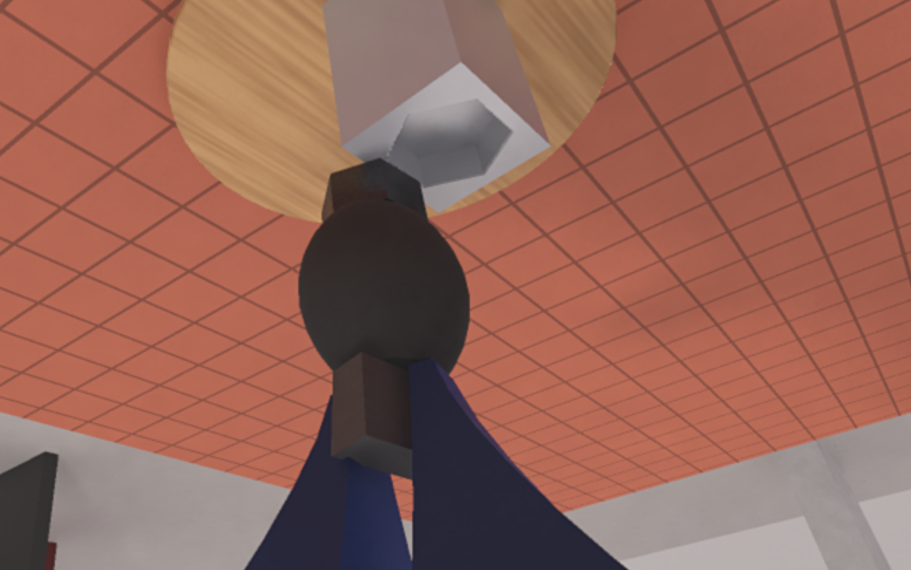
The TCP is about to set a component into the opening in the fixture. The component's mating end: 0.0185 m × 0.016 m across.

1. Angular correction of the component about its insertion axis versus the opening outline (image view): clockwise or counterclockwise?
clockwise
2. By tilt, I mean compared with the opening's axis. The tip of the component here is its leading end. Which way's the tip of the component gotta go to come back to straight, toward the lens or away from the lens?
Toward
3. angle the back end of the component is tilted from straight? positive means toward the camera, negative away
+6°
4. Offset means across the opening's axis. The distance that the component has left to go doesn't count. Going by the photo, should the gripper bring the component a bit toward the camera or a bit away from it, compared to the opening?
A bit toward the camera, 6.9 mm.
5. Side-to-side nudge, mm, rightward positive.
15.0 mm
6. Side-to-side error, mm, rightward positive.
-15.0 mm
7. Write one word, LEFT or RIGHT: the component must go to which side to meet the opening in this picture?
RIGHT
